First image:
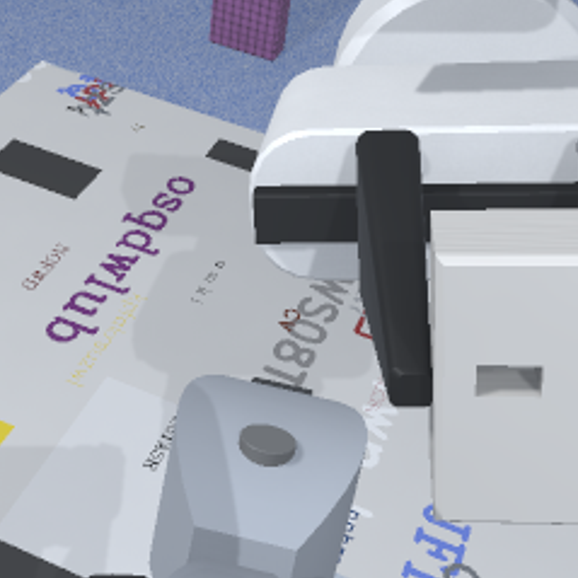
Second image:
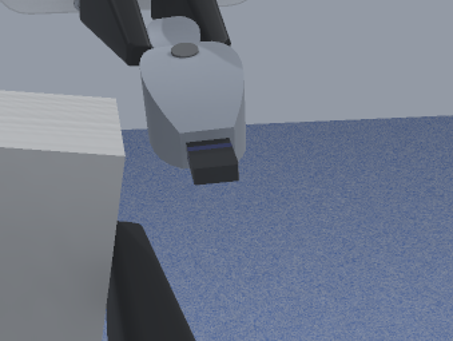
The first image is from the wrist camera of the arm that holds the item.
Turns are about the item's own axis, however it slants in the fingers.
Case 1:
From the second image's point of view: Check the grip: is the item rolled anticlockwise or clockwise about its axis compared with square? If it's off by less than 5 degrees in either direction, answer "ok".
anticlockwise

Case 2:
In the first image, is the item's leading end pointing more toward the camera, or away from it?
away

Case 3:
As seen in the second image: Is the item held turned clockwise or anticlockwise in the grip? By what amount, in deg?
anticlockwise, 9 degrees

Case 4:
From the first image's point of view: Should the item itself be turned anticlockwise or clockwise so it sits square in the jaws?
anticlockwise

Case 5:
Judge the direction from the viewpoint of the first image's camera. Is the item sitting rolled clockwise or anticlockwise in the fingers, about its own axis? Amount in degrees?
clockwise, 9 degrees
